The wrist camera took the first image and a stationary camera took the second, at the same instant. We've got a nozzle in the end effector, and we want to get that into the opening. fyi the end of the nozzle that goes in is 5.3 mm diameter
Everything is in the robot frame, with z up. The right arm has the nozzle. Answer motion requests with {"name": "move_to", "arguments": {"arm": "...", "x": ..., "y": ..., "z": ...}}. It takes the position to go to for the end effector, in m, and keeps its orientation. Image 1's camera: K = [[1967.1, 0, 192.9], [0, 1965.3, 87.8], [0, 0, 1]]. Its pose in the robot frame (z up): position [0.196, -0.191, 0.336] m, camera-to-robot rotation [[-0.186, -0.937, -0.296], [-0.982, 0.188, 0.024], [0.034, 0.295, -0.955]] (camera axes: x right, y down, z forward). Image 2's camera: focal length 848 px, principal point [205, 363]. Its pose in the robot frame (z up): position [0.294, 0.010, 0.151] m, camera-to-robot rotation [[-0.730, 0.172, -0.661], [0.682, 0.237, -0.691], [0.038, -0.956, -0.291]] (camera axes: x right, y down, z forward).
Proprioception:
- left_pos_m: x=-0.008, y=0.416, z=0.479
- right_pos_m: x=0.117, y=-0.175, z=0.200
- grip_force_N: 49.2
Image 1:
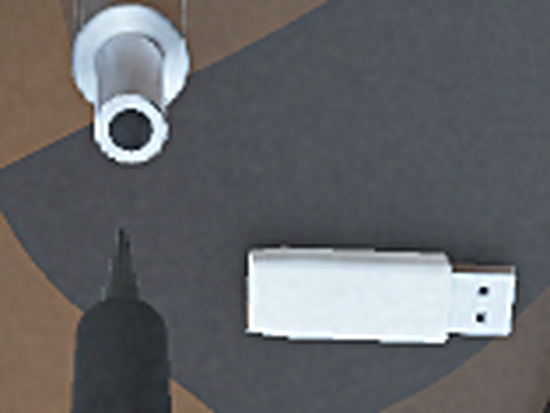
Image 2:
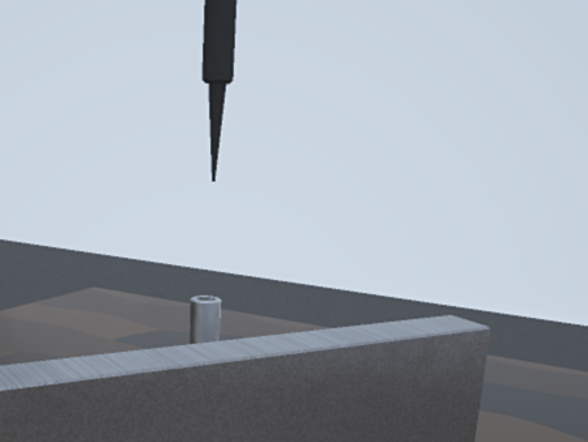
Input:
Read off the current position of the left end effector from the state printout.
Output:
x=-0.008, y=0.416, z=0.479

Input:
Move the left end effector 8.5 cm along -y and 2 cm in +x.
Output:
{"name": "move_to", "arguments": {"arm": "left", "x": 0.012, "y": 0.331, "z": 0.479}}
